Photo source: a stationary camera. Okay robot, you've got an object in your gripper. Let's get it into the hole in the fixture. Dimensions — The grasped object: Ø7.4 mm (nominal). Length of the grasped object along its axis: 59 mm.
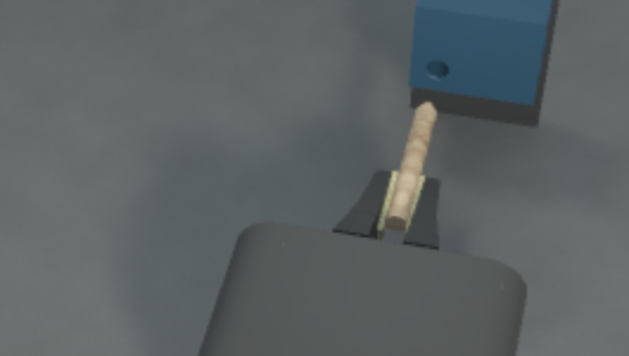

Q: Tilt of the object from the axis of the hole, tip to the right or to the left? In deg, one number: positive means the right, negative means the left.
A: 0
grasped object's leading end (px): (428, 104)
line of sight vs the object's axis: 43°
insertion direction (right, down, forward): [0.26, -0.77, 0.58]
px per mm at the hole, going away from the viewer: 2.1
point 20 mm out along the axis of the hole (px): (427, 107)
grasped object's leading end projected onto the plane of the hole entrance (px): (437, 69)
